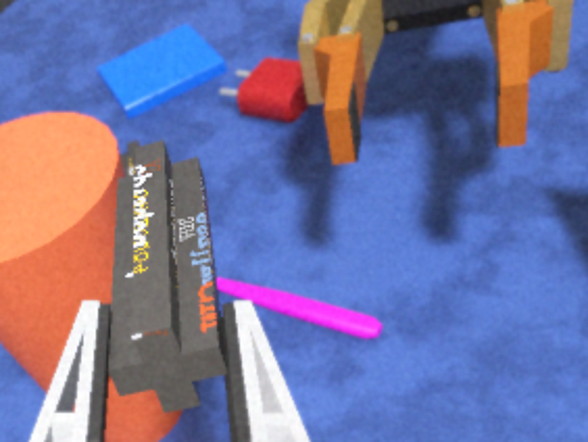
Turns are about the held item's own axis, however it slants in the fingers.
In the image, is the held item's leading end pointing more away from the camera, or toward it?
Away
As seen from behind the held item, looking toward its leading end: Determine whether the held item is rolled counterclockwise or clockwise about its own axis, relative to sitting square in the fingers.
Counterclockwise
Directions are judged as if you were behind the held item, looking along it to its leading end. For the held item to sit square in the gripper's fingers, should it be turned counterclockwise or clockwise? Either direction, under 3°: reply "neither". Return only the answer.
Clockwise
